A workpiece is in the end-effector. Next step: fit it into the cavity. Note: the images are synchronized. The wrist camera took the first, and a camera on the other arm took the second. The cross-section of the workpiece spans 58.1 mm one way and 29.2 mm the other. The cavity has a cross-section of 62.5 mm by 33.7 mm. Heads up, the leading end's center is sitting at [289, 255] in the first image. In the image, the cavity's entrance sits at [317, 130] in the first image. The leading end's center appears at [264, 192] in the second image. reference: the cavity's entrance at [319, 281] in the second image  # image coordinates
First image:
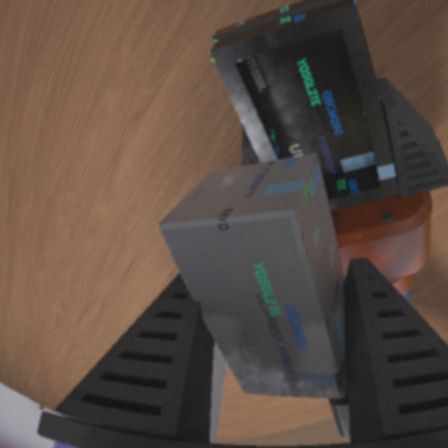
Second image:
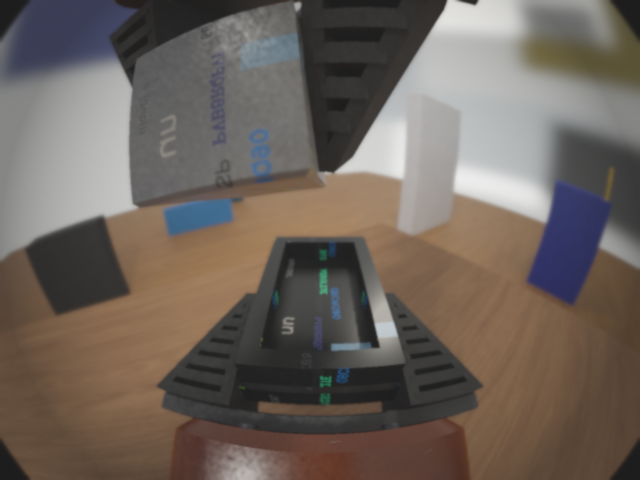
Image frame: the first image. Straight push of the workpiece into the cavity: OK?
No. Tilt the workpiece's back end 10 degrees to the right and 14 degrees away from the viewer, pivoting on its leading end. Turn it 2 degrees anticlockwise, as seen from its back end. Move the workpiece 9 mm to the right and 17 mm toward the viewer. Then push it straight in.
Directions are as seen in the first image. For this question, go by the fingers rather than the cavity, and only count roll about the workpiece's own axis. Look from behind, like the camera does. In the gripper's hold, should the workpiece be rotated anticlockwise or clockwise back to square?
It should be rotated clockwise by 15 degrees.
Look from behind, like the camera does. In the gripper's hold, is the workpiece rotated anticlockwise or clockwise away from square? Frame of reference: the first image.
It's rotated anticlockwise by 15 degrees.
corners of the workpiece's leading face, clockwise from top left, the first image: [215, 172], [314, 155], [351, 321], [270, 323]
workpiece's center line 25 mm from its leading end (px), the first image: [265, 317]
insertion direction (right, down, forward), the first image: [0.06, -0.63, 0.78]
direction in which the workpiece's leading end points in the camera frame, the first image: [0.25, -0.41, 0.88]
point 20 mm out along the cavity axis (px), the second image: [319, 233]
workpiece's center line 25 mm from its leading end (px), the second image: [256, 99]
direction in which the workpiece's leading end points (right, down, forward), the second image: [0.11, 0.98, 0.19]
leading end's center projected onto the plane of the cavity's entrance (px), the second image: [278, 307]
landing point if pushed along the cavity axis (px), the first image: [291, 172]
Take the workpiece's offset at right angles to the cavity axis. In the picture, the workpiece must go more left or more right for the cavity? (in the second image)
More right
